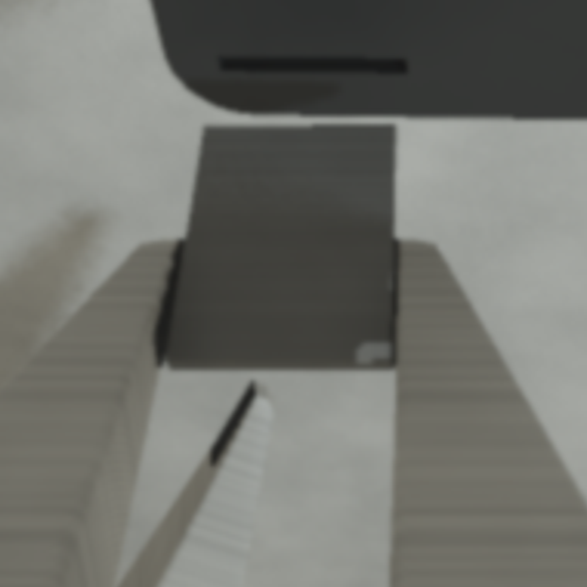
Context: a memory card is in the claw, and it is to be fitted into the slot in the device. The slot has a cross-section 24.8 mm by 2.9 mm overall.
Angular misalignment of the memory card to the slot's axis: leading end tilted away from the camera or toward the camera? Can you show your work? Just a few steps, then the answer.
If it were straight, the memory card would be seen about 50° from end-on
It's seen about 52° from end-on
Its rear end leans 52 - 50 = 2° away from the camera, so its leading end points toward the camera
Answer: toward
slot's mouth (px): (312, 65)
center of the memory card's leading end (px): (300, 128)
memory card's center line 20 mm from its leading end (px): (288, 268)
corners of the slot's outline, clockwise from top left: (217, 56), (406, 58), (407, 73), (220, 71)
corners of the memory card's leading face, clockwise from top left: (203, 123), (396, 123), (396, 133), (205, 133)
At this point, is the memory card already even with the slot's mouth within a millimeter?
no
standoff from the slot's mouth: 10.0 mm
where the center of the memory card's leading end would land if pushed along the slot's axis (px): (310, 70)
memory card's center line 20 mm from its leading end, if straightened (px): (278, 263)
